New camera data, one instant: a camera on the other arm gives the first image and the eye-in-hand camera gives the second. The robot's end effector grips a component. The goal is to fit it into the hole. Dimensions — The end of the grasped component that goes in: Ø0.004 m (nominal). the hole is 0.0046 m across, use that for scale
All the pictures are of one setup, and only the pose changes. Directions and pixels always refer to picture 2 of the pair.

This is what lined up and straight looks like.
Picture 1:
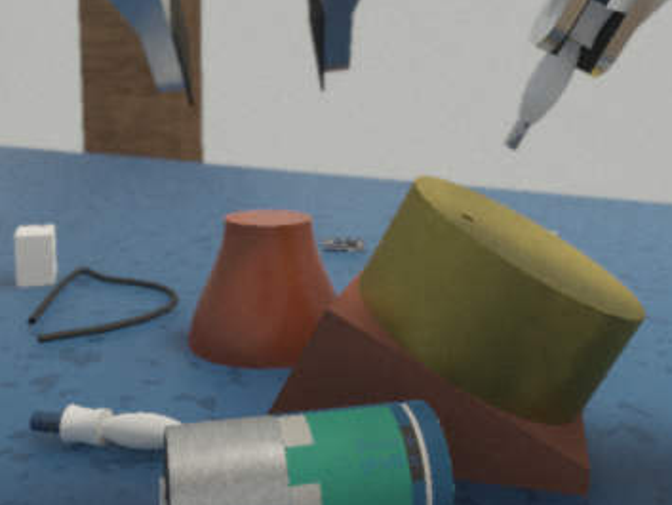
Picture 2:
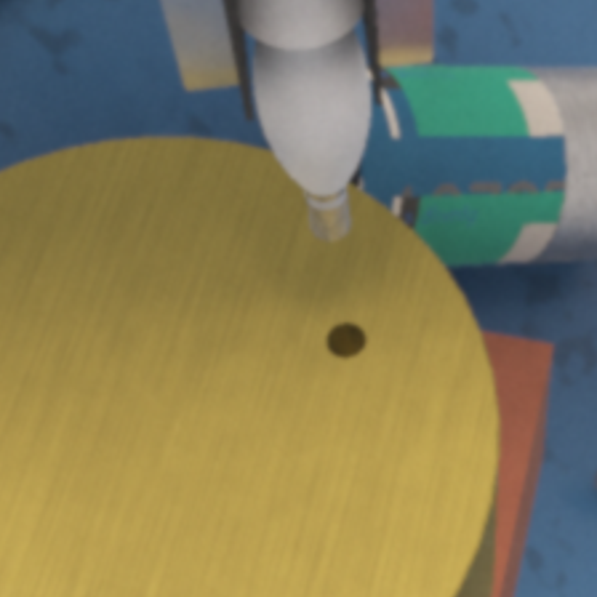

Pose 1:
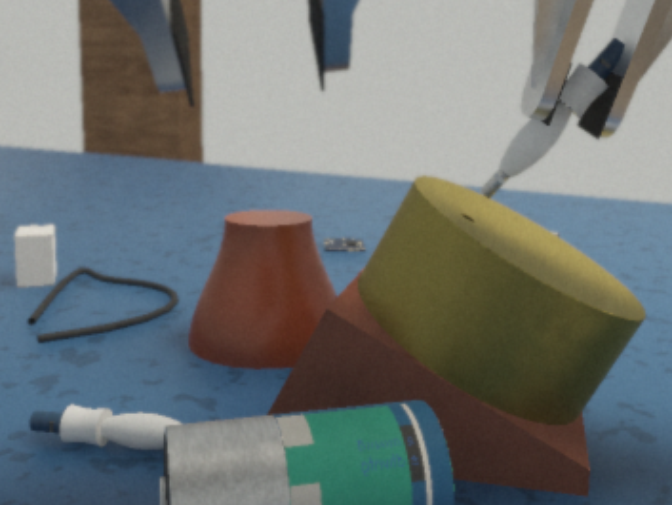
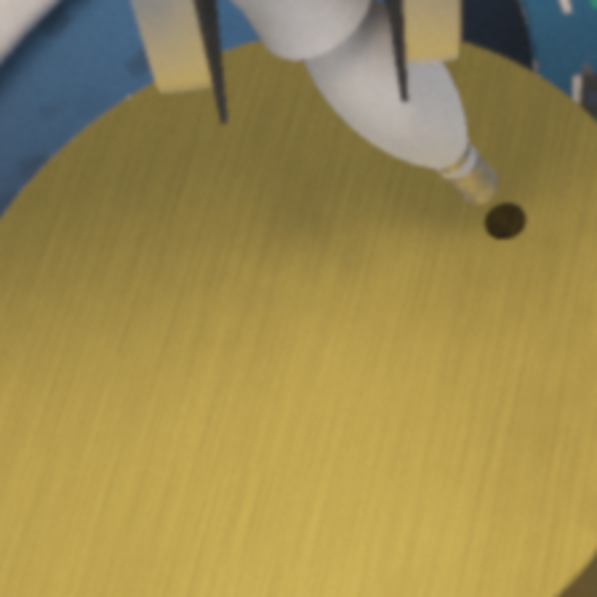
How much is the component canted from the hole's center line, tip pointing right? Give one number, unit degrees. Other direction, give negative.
13
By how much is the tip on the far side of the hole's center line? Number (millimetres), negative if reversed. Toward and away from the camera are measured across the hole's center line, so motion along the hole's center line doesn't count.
0
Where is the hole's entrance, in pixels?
(505, 221)

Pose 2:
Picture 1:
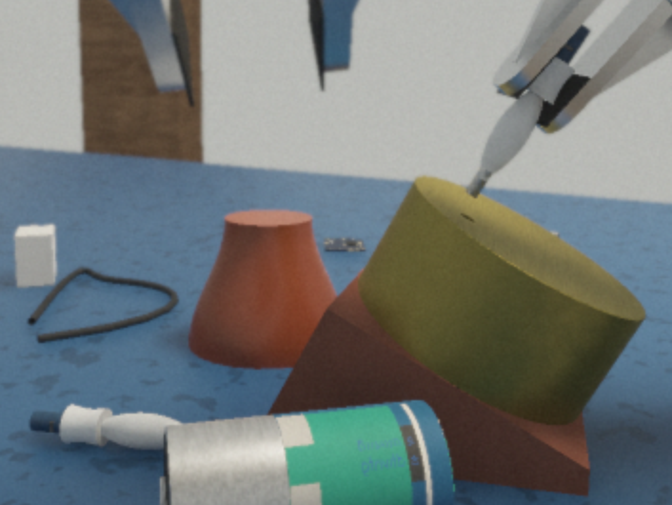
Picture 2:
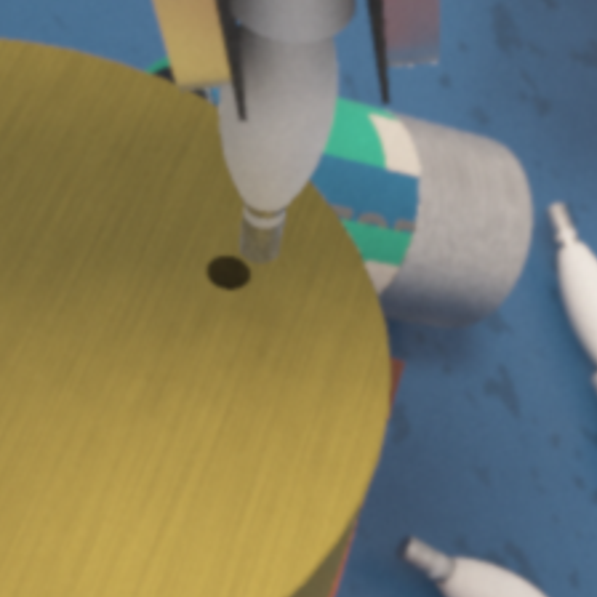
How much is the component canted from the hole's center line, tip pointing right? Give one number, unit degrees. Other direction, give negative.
3
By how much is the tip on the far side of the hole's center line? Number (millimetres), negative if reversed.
-1
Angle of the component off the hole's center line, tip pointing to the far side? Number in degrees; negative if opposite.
3
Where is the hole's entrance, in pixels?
(228, 272)
